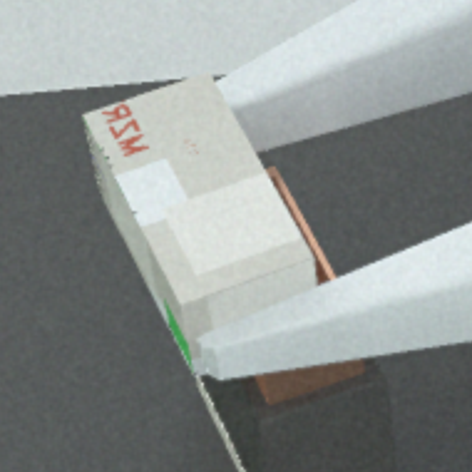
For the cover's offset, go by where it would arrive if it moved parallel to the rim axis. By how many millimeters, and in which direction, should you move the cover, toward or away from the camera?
2.6 mm away from the camera
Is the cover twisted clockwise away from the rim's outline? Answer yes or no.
No
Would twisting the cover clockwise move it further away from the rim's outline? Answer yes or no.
No
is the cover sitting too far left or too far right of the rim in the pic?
too far left
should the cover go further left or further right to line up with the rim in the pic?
further right
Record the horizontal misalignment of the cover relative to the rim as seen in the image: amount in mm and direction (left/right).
12.0 mm left
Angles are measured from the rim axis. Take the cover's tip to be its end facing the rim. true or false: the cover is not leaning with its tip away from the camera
false
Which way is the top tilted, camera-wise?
Toward the camera.
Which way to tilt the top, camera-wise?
Away from the camera.
